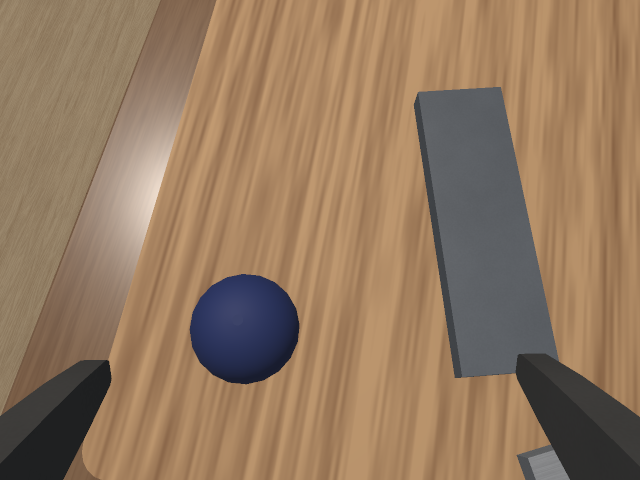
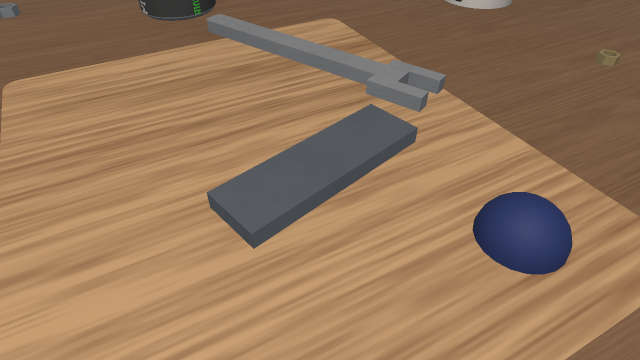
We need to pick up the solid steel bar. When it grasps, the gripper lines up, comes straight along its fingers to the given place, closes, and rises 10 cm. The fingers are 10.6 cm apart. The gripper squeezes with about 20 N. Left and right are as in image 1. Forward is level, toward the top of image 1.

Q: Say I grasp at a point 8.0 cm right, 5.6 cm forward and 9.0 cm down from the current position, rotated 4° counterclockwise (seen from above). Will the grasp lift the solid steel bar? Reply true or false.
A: true
